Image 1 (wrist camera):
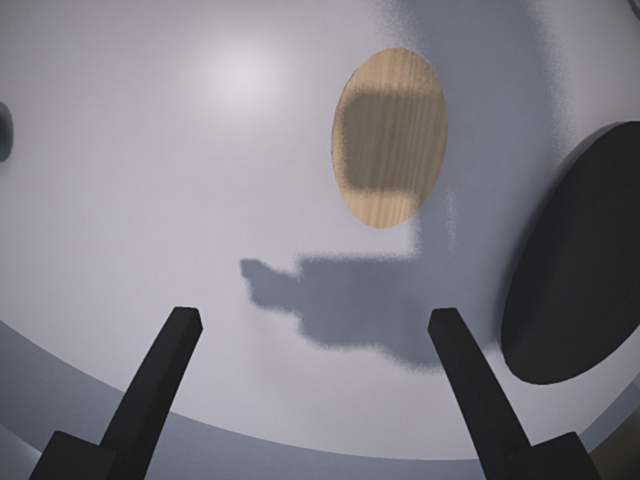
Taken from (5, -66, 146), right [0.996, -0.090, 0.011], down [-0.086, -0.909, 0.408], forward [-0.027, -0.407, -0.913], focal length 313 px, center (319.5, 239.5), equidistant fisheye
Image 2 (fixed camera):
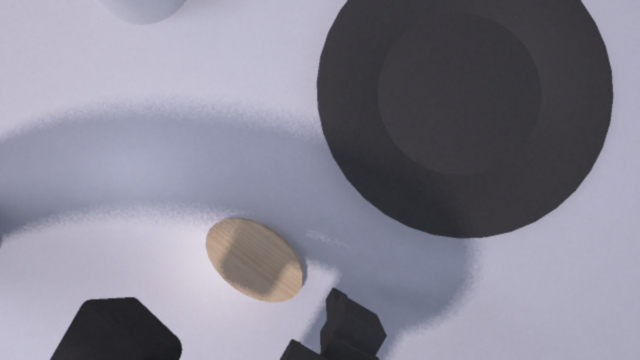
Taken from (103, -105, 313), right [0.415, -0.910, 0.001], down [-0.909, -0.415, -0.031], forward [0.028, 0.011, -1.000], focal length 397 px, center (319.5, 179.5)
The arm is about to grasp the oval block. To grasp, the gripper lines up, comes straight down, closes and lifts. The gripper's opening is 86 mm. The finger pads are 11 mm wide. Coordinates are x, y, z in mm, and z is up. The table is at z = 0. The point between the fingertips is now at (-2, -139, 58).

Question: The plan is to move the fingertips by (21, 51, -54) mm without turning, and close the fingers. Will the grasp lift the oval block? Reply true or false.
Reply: true

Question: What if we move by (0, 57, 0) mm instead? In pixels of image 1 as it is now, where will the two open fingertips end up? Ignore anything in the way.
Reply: (158, 168) and (440, 167)

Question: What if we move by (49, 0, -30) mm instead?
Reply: (327, 271) and (501, 268)
